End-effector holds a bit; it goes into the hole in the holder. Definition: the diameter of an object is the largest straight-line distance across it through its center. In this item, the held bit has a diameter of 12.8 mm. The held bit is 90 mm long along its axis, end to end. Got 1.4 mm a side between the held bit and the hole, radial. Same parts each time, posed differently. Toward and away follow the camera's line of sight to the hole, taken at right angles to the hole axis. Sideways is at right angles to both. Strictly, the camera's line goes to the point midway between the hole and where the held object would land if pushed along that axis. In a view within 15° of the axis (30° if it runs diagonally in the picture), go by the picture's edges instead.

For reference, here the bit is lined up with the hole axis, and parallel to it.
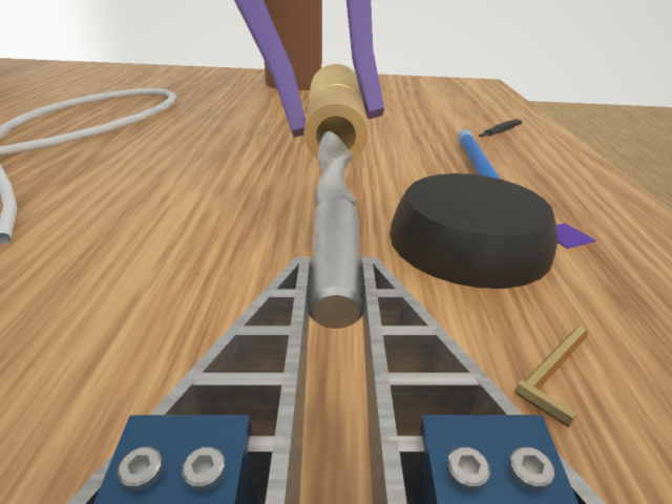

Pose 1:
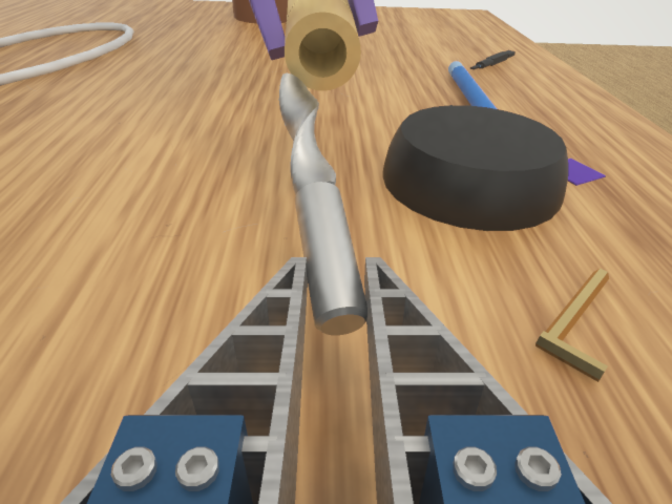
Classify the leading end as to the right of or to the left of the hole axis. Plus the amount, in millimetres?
9.4 mm left

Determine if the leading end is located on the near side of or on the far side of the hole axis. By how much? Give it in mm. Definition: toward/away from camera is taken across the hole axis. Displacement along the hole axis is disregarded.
10.0 mm to the far side

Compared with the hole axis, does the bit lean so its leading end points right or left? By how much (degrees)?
7° left

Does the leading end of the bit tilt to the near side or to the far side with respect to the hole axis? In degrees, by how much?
13° to the near side

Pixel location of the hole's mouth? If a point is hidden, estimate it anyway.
(322, 53)

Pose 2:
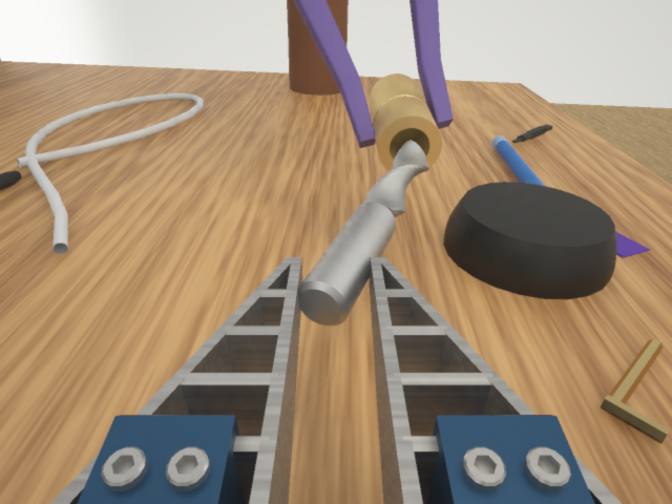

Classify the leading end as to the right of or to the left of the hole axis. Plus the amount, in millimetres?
1.7 mm right

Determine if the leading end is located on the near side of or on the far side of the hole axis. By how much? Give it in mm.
1.2 mm to the near side

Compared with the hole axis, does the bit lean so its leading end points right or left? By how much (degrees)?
20° right

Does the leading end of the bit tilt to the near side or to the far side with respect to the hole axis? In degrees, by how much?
10° to the far side

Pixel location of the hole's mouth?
(409, 147)

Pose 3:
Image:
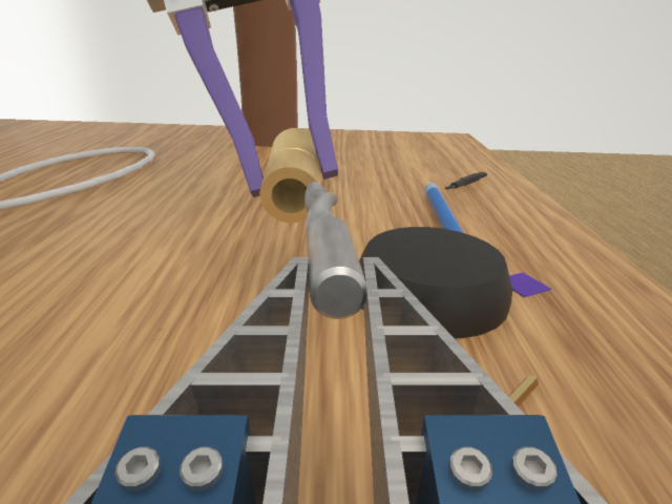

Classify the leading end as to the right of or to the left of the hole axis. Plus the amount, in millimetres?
11.9 mm right

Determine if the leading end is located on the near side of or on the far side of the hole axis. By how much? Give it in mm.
4.9 mm to the near side

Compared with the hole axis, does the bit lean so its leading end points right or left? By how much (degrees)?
2° left

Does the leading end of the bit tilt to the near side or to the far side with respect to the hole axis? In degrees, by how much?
10° to the far side

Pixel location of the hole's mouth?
(290, 196)

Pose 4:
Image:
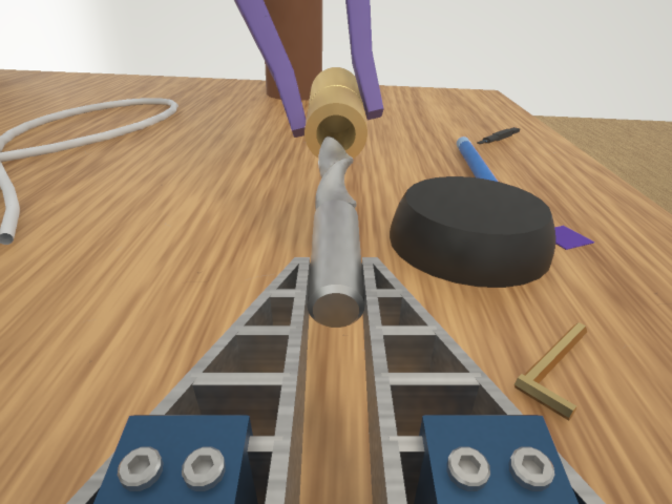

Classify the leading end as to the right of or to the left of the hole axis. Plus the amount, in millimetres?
0.0 mm

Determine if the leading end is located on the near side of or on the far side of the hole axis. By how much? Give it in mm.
1.7 mm to the far side

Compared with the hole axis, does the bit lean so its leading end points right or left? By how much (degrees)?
0°

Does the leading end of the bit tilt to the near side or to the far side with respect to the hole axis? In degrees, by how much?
0°

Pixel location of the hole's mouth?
(336, 134)

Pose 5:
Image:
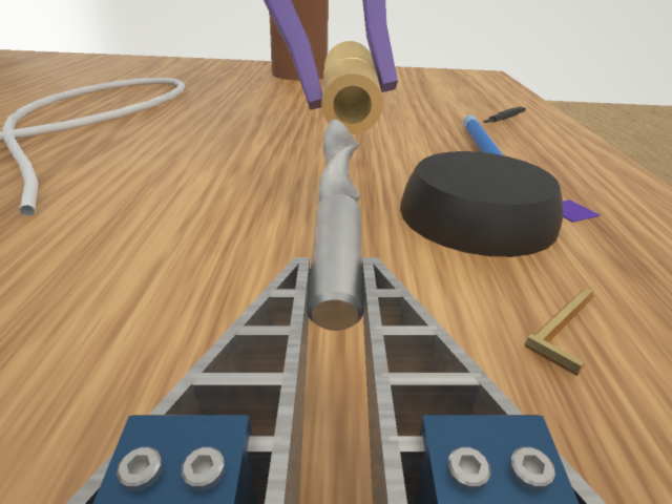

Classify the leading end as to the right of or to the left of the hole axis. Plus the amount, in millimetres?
4.8 mm left

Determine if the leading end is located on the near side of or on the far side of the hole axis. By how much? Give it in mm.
1.7 mm to the far side

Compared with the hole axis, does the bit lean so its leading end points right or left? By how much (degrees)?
2° right

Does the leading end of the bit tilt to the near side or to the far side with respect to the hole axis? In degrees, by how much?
4° to the near side

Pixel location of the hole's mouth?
(352, 105)
